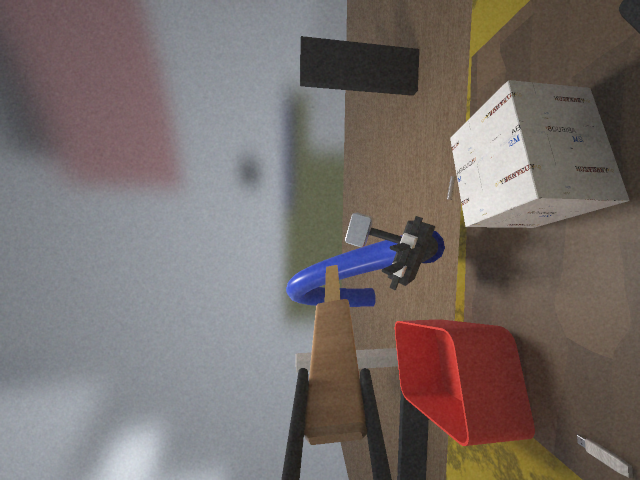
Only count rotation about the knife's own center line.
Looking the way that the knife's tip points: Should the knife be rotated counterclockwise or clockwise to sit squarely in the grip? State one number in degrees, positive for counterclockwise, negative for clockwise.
-11

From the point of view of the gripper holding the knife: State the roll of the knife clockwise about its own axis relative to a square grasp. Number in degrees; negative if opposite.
-11
